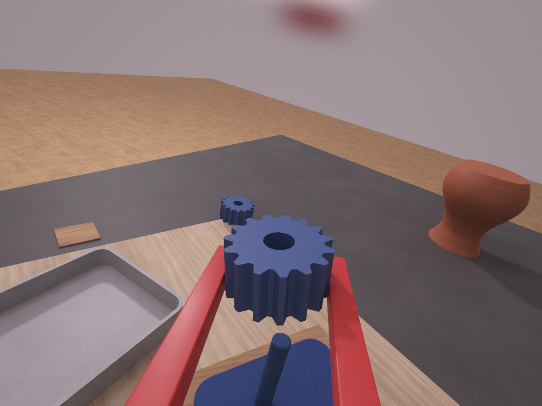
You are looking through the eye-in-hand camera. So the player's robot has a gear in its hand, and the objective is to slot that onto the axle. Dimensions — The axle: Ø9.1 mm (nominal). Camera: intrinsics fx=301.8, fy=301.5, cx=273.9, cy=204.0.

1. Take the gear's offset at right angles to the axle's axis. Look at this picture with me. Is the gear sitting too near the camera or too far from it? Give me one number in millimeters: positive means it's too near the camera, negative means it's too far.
+11.0 mm

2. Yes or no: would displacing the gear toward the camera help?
No

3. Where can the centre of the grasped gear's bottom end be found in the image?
(276, 284)

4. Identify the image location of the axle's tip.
(282, 340)

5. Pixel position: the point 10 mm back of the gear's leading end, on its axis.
(277, 262)

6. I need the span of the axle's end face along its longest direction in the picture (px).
17

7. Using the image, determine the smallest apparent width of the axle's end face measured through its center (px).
14

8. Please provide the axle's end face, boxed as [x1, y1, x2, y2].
[273, 332, 290, 347]

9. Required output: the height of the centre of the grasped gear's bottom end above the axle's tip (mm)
40.4

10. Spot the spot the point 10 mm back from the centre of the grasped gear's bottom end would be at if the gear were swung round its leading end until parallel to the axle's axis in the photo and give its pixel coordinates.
(282, 263)

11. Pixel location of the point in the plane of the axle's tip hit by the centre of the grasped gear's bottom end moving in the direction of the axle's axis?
(258, 354)
